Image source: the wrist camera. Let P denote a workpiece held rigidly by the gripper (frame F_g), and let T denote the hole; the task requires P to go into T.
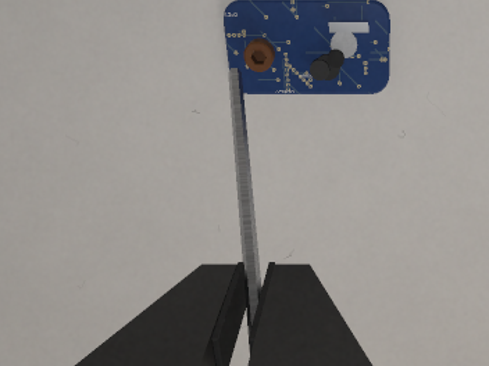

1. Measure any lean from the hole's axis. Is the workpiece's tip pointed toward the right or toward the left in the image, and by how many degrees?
Toward the left, 10°
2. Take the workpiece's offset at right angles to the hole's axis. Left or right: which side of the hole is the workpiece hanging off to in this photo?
left
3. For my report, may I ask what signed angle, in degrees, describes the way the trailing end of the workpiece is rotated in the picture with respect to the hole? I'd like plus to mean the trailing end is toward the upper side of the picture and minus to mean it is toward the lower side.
-24°
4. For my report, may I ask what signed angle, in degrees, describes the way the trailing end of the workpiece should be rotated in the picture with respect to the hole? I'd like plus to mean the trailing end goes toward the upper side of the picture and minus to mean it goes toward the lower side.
+24°
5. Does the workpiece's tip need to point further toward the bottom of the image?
Yes
